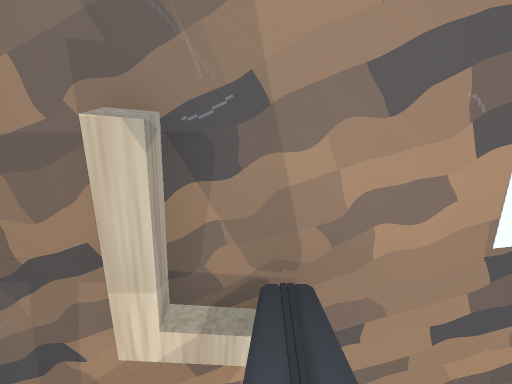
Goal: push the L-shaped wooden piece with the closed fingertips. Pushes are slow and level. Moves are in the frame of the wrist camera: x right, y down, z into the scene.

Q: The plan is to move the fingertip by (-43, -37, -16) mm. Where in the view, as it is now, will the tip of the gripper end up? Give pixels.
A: (127, 171)

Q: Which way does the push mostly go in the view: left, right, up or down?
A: left

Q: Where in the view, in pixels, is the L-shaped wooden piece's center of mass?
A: (168, 282)

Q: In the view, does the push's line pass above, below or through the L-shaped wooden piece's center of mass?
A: Above it

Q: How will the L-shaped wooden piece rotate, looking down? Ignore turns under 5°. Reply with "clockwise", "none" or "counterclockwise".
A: counterclockwise

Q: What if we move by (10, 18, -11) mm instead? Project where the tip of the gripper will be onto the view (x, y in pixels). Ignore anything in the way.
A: (324, 371)

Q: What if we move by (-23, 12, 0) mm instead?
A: (213, 330)
